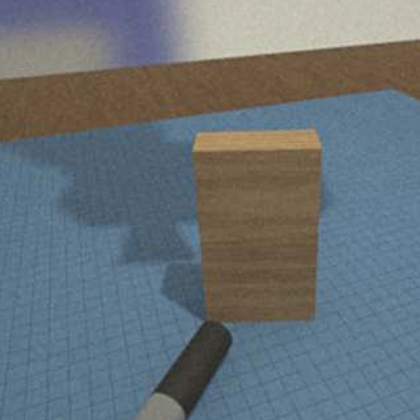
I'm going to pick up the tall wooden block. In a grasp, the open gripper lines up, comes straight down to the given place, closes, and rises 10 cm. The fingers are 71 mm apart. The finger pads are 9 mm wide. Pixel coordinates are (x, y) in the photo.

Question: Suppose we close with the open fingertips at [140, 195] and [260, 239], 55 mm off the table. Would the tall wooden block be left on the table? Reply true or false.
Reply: true
